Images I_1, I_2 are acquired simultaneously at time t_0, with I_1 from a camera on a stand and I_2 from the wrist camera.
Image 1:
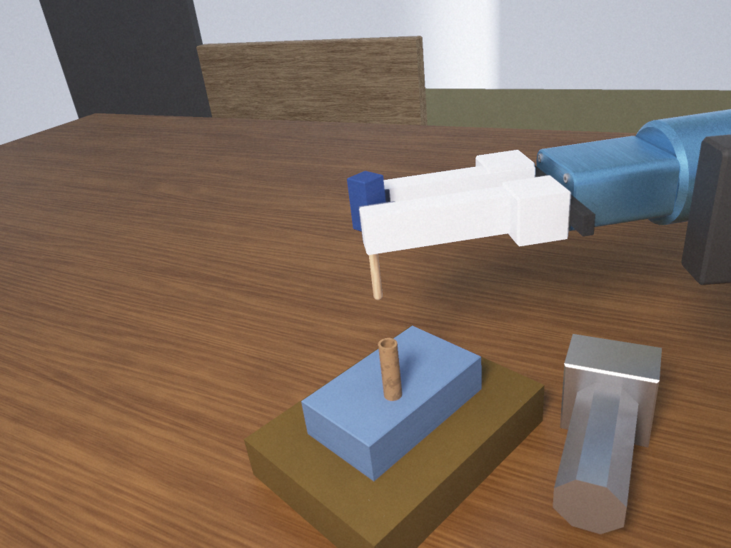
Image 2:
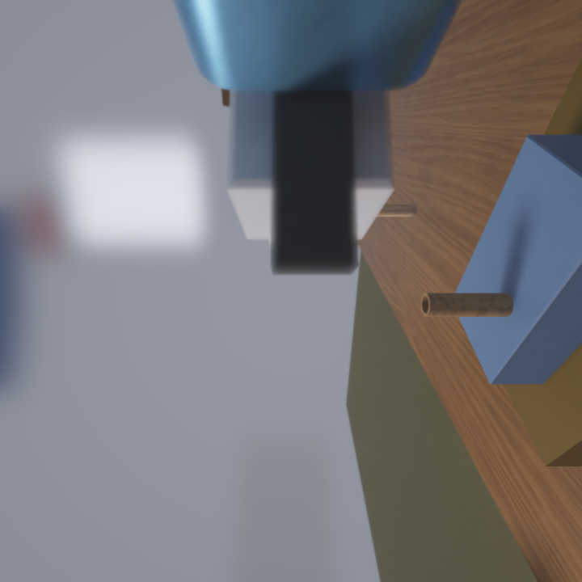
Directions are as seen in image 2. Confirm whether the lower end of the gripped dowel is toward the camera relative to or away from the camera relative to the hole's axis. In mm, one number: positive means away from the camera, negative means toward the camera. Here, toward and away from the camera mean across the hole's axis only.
8.9

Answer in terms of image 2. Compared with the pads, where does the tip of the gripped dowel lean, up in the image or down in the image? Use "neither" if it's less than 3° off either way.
neither
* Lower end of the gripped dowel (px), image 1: (378, 299)
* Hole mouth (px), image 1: (387, 343)
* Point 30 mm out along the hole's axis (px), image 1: (382, 292)
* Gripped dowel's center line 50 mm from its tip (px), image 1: (369, 218)
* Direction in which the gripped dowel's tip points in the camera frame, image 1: [0.10, 0.87, 0.48]
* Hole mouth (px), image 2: (425, 304)
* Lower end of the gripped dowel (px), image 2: (416, 210)
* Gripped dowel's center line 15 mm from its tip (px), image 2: (381, 210)
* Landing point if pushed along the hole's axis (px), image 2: (420, 210)
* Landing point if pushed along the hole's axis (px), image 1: (378, 302)
